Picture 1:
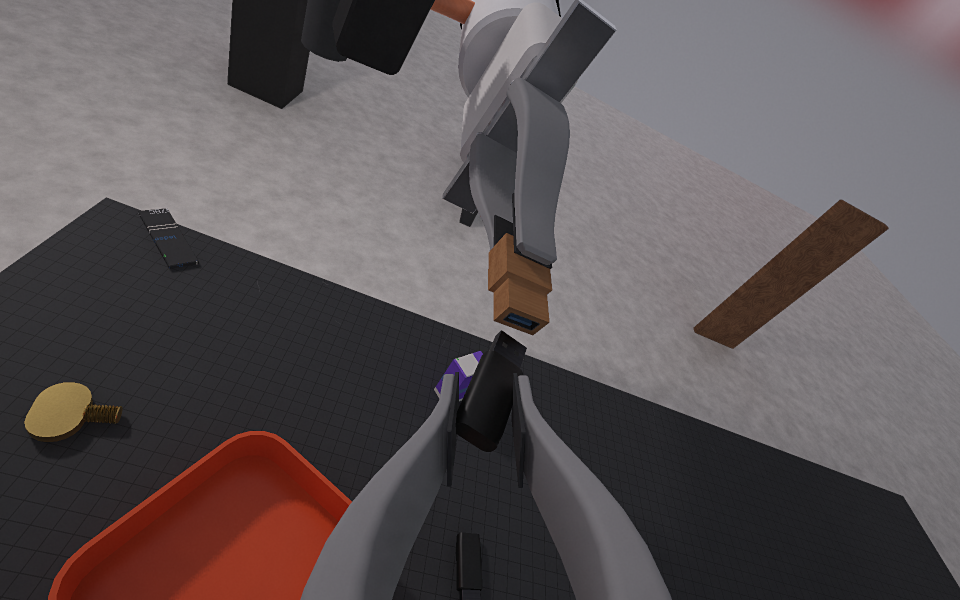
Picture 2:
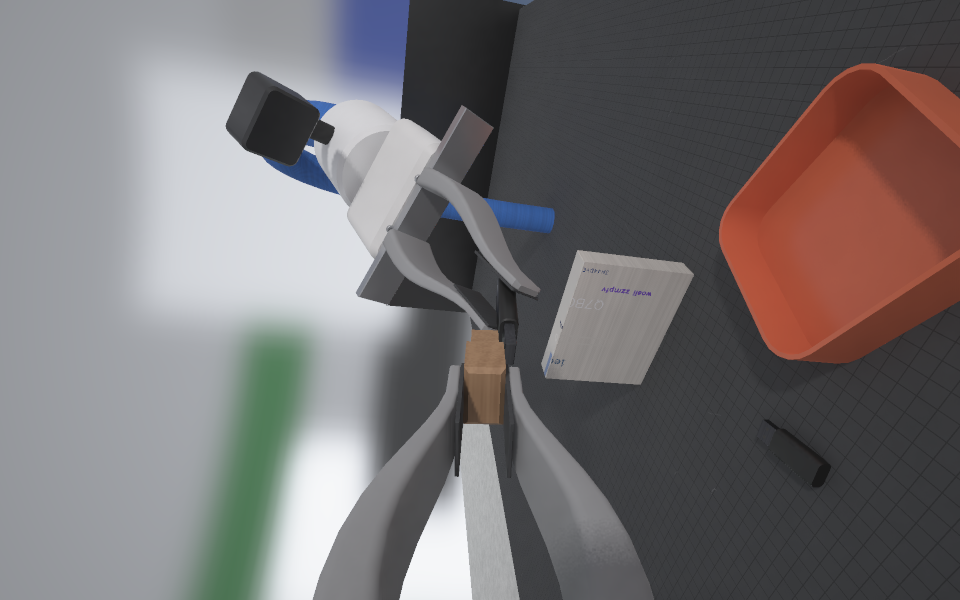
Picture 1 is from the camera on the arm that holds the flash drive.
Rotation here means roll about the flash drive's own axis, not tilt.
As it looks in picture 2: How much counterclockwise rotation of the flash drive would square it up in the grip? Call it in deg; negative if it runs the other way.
-31

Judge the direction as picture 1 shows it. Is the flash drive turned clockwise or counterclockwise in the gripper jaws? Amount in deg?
clockwise, 31 degrees

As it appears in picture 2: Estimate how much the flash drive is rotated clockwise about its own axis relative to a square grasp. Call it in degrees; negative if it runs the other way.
-31
